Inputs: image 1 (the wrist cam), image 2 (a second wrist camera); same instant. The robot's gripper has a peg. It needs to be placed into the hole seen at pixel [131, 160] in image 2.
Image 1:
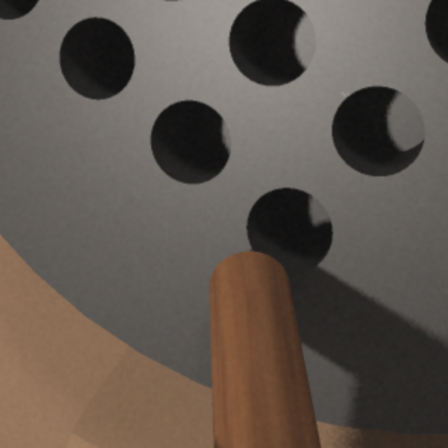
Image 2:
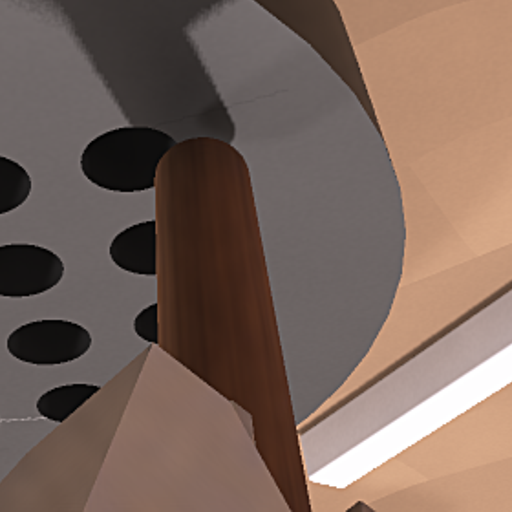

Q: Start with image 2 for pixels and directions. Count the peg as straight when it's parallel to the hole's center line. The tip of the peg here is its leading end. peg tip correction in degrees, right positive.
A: -3
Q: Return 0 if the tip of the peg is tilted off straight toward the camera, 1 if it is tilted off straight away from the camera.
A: 1
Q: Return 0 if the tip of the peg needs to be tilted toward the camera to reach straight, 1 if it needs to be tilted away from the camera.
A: 0
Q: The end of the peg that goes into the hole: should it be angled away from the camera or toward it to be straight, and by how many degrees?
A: Toward the camera, 21°
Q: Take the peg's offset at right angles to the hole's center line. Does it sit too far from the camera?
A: No.
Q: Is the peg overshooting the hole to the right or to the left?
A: right
